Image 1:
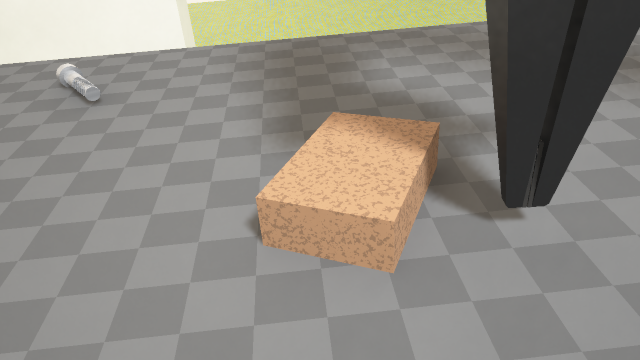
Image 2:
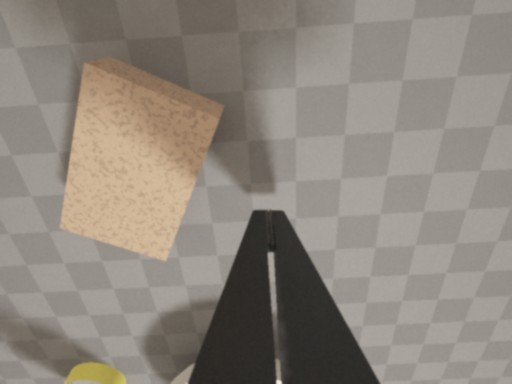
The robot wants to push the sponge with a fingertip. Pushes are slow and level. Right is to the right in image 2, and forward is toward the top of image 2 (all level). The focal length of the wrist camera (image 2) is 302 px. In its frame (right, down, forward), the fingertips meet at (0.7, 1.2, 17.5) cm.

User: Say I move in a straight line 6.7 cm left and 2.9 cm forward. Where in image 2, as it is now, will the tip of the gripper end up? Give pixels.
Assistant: (142, 167)

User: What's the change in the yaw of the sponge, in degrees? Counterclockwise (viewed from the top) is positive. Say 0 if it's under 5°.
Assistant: 0

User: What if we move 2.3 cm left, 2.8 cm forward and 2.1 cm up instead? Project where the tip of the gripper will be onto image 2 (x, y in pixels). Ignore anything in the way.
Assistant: (223, 188)
